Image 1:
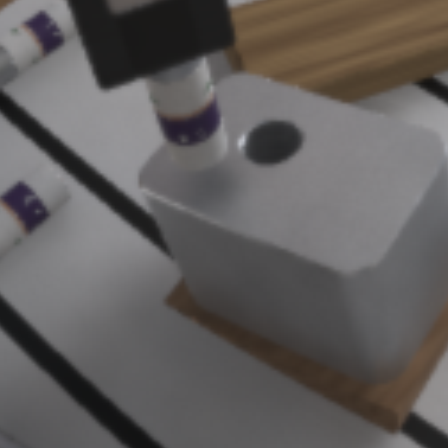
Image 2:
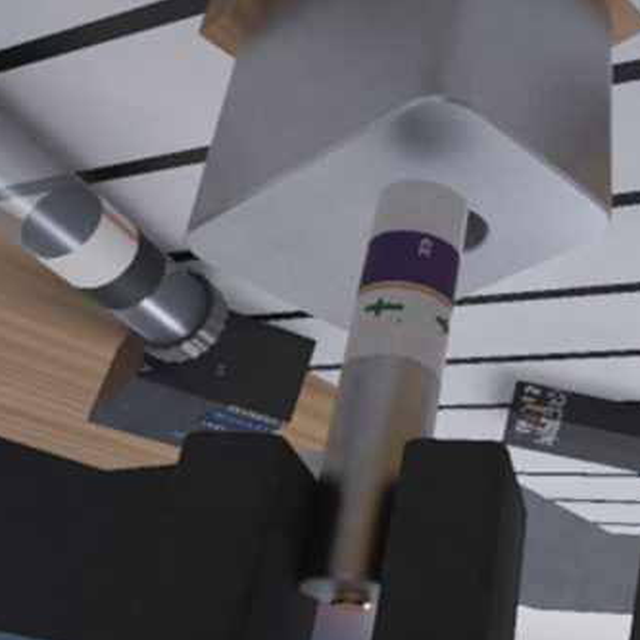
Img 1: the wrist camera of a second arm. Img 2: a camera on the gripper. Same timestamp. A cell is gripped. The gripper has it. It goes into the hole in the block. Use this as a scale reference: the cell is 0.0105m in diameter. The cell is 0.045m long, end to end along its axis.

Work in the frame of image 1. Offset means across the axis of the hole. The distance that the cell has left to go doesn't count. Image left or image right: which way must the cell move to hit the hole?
Image right
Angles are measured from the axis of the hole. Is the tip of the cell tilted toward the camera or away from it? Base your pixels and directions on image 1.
away
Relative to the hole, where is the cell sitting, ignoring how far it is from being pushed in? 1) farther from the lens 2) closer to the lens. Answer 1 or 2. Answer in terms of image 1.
2
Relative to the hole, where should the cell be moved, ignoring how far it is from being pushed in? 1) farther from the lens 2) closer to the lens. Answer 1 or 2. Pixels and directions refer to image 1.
1
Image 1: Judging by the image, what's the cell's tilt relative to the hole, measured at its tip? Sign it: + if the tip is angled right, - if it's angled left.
-3°
